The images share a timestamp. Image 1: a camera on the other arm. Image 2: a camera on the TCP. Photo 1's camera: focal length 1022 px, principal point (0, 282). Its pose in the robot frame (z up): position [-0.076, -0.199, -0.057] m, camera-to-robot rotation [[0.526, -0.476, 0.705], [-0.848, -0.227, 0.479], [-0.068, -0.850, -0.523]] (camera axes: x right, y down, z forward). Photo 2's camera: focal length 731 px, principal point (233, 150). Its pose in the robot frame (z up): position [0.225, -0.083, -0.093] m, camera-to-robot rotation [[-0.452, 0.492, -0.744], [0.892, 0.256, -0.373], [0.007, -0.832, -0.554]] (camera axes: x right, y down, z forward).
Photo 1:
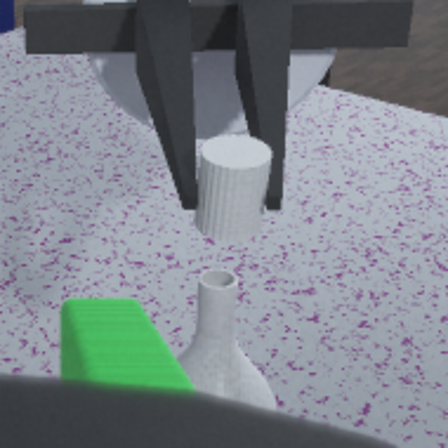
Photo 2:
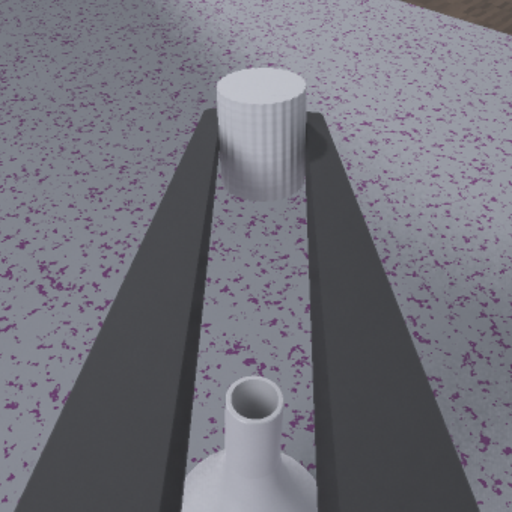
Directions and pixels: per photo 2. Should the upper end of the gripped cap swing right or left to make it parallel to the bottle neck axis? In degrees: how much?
Right, 3°

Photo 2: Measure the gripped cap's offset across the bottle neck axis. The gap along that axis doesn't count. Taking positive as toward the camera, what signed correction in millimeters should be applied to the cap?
+25.2 mm

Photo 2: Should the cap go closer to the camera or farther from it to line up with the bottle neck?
Closer

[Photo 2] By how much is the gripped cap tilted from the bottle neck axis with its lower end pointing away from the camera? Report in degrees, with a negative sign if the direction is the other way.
-4

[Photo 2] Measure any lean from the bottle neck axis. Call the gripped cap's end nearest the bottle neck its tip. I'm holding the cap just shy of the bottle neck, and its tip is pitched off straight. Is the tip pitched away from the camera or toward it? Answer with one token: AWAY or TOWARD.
TOWARD
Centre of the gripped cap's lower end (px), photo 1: (227, 223)
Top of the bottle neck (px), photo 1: (217, 278)
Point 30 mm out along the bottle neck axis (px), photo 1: (223, 177)
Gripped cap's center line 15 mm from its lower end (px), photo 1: (234, 166)
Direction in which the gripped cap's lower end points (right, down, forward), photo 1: [0.03, 0.81, 0.59]
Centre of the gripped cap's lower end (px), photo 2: (263, 178)
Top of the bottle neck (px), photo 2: (254, 398)
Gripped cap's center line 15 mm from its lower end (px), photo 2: (261, 105)
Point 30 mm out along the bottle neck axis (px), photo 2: (259, 275)
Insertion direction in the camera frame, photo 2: [-0.01, 0.83, 0.55]
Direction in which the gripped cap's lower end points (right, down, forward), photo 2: [0.03, 0.87, 0.49]
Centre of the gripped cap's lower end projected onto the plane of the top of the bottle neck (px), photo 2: (258, 297)
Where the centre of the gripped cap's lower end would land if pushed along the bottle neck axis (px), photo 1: (221, 331)

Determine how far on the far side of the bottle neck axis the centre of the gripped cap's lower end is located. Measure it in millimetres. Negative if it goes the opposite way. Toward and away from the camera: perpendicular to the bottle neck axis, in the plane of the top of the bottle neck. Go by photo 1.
-25.1

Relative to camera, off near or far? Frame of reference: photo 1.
Near

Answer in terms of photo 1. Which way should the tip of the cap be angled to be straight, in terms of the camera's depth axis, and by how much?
Toward the camera, 4°

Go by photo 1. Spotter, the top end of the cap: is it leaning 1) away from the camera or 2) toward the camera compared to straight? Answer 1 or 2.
2
